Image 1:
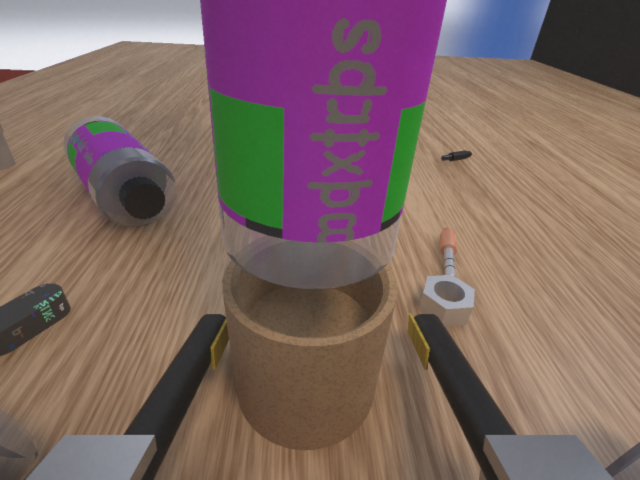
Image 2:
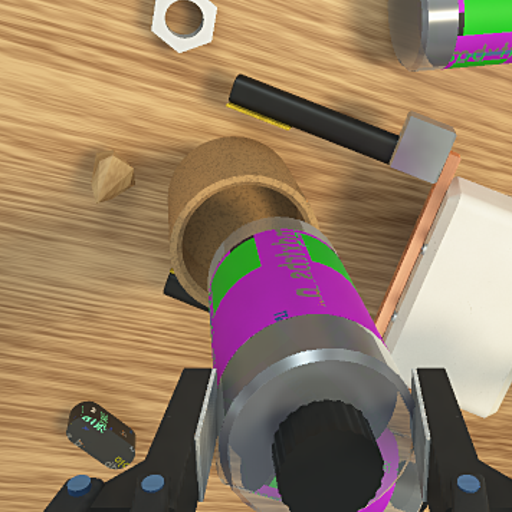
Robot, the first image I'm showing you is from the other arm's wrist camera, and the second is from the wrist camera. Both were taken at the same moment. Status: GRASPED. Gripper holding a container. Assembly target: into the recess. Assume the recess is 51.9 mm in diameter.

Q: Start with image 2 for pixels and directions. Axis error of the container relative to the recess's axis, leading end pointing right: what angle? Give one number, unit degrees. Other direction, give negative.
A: 2
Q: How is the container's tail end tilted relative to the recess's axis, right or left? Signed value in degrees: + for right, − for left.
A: -2
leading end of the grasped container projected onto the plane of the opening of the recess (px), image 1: [307, 293]
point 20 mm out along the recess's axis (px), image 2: [252, 267]
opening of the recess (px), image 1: [310, 276]
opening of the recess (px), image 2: [246, 246]
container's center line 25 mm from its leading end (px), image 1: [314, 159]
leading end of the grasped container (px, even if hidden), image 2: [274, 277]
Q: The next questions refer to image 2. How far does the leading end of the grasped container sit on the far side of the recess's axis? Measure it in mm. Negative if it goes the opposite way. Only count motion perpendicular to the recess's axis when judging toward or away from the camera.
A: 5.9
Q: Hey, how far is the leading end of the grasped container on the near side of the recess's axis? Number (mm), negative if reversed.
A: -5.9
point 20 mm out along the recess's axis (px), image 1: [312, 229]
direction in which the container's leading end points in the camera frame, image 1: [-0.07, 0.84, 0.54]
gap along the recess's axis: 22.4 mm
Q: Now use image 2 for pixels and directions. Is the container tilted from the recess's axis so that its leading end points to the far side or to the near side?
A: far side
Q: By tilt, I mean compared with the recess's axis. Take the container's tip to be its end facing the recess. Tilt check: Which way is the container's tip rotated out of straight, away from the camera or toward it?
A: The tip is rotated 2° away from the camera.
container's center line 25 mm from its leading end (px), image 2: [283, 306]
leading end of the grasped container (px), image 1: [309, 238]
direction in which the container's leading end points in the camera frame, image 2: [-0.19, -0.26, 0.95]
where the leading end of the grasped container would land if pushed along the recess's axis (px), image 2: [266, 253]
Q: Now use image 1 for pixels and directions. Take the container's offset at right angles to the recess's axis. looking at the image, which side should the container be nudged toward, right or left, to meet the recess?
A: right
